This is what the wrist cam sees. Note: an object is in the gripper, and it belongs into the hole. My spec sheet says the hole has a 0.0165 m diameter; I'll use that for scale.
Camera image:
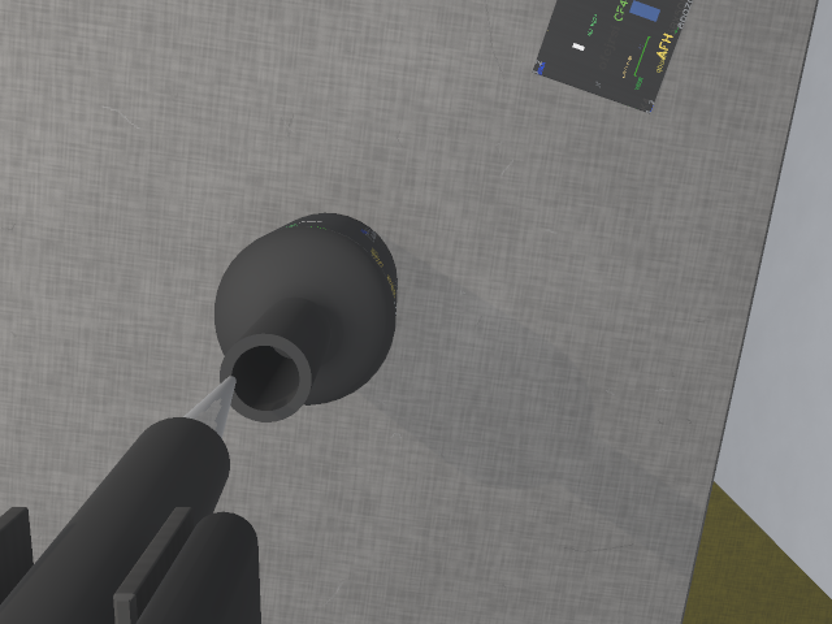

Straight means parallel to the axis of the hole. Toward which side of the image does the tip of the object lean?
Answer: Left
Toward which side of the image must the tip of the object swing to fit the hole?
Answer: Right
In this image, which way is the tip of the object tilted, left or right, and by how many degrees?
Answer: Left, 3 degrees
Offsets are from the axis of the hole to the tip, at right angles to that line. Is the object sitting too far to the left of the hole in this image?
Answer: Yes
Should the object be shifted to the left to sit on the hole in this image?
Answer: No
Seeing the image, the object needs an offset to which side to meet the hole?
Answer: The right
